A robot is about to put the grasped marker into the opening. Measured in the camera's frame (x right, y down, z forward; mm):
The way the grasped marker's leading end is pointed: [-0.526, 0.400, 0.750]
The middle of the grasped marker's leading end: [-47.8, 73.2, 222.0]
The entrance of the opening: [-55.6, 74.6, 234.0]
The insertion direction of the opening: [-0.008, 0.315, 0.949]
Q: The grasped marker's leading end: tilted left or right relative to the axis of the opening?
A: left
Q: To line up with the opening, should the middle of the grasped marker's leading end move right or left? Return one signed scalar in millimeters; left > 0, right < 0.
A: 8
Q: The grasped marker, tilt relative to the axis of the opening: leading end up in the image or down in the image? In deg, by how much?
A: down, 8°
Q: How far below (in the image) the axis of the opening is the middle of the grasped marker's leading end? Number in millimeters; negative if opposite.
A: 2
